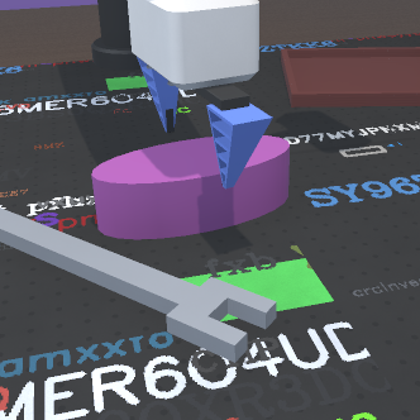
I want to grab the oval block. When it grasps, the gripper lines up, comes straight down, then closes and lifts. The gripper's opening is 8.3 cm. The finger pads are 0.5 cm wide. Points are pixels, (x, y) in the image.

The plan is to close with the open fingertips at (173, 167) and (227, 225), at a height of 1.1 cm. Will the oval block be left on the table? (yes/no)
no
